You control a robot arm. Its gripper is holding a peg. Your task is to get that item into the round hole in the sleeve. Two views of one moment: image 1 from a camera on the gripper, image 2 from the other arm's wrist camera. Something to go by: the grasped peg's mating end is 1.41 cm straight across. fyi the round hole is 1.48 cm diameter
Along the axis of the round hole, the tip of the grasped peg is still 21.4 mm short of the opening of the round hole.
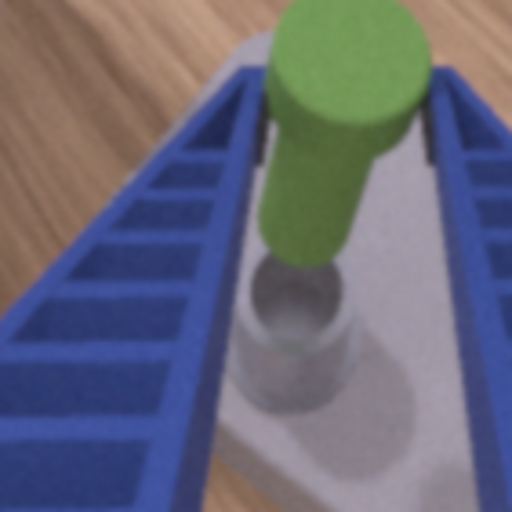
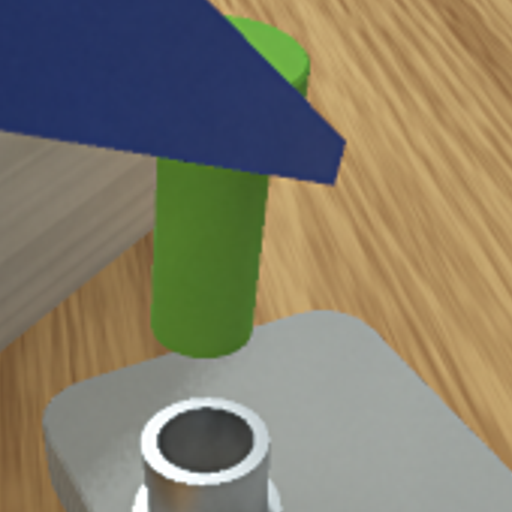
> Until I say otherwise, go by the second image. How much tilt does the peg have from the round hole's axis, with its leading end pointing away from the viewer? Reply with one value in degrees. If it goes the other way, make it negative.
3

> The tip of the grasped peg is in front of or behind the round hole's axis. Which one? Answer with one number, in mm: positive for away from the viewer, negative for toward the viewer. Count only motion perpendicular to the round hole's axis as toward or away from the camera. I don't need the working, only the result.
0.0

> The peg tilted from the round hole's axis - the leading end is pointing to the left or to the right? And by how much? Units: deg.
5° left

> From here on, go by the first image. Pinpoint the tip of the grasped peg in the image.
[304, 217]

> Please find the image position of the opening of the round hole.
[296, 289]

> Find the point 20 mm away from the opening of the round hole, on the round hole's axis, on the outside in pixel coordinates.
[303, 222]

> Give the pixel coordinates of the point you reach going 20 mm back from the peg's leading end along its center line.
[326, 140]

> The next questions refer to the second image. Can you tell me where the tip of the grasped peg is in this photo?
[201, 325]

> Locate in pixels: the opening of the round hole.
[205, 439]

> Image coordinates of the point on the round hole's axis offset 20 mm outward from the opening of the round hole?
[201, 333]

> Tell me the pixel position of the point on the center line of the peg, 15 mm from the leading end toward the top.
[208, 236]

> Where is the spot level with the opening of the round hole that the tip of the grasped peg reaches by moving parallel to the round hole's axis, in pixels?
[205, 439]

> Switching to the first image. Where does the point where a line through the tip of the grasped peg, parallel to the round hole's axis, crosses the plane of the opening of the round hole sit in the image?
[296, 289]
